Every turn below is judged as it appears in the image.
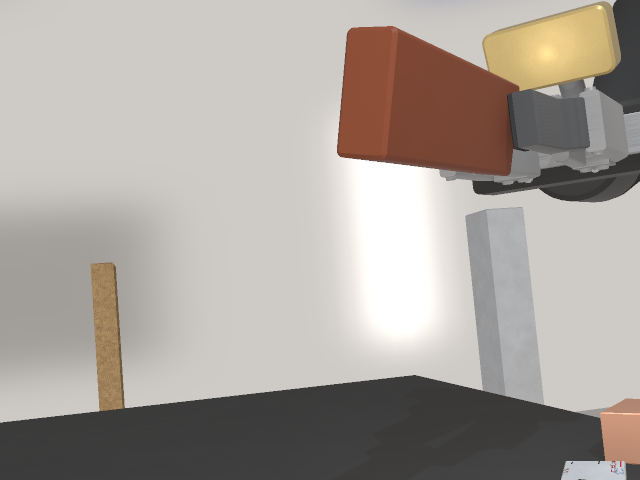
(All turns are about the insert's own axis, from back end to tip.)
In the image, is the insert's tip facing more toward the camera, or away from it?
Toward

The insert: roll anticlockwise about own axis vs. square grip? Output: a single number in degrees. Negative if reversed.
-13.5

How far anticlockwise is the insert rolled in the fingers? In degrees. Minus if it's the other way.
-13.5
